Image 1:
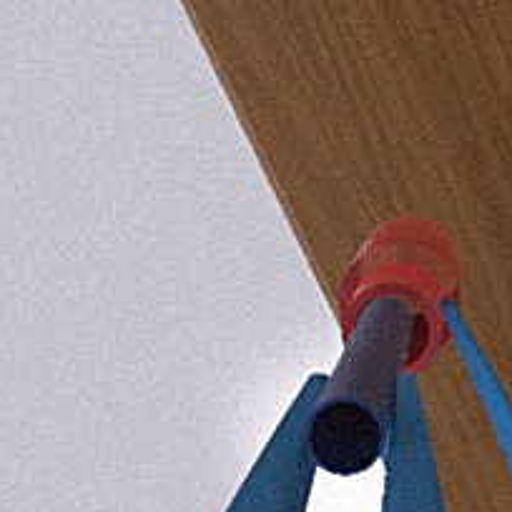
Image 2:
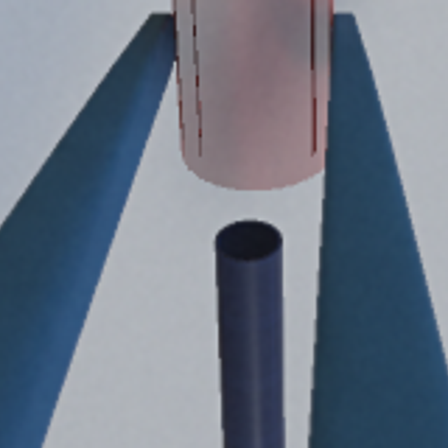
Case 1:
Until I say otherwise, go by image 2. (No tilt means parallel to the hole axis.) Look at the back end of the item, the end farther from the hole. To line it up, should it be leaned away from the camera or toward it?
Toward it
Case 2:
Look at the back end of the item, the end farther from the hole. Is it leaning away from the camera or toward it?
Away
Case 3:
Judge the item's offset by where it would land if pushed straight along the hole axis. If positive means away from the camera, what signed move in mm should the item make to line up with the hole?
-4.9 mm
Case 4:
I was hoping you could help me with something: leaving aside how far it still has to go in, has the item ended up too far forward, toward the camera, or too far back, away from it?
back
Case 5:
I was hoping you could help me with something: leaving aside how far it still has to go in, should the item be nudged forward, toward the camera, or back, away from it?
forward
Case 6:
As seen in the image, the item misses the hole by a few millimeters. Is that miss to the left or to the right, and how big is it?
To the left, 1.7 mm
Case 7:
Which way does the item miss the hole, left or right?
left
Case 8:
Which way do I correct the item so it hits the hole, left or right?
right
